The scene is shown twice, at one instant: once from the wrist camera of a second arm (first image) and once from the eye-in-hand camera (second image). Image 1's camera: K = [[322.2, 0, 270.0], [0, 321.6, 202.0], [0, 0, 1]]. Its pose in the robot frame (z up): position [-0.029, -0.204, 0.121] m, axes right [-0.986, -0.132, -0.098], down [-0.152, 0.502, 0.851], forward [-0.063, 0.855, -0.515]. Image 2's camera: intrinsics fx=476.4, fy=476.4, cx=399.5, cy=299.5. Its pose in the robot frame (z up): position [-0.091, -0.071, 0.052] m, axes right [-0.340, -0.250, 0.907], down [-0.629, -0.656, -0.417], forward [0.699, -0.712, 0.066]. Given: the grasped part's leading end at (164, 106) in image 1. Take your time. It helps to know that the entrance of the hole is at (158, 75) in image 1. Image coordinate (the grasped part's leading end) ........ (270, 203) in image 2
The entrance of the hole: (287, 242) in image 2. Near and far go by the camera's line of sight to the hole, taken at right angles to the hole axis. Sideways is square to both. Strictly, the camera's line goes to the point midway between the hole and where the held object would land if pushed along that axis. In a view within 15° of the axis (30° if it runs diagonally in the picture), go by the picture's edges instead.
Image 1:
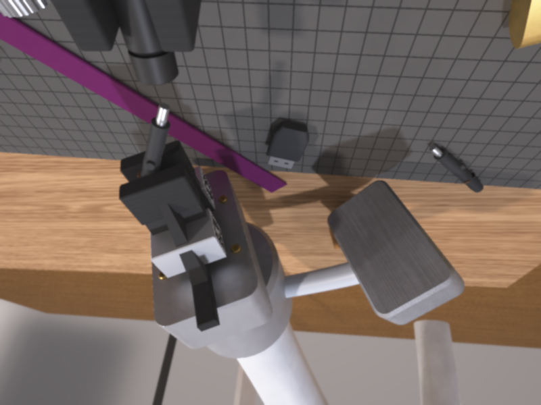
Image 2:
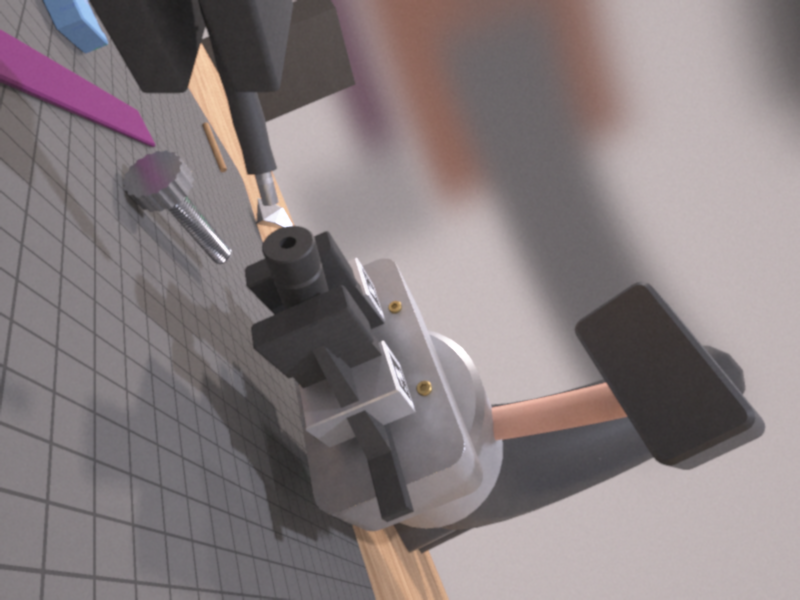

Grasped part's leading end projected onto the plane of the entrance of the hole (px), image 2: (283, 240)
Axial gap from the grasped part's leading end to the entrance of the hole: 11.3 mm
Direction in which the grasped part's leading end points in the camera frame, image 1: [0.41, -0.61, -0.68]
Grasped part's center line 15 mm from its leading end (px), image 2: (251, 132)
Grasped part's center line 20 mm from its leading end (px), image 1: (154, 149)
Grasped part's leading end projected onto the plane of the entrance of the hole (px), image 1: (155, 73)
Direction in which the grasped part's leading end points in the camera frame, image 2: [0.13, 0.87, 0.47]
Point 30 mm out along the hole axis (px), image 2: (249, 127)
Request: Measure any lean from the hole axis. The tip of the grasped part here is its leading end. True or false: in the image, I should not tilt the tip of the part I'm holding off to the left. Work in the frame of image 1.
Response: False
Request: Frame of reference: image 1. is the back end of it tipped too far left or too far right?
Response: left
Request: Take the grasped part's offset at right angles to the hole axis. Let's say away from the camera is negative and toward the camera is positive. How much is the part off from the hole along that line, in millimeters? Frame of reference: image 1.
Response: -1.2 mm
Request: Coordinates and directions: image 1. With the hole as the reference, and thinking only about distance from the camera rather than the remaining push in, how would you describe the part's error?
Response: Further from the camera than the target
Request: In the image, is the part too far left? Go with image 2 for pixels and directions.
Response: Yes
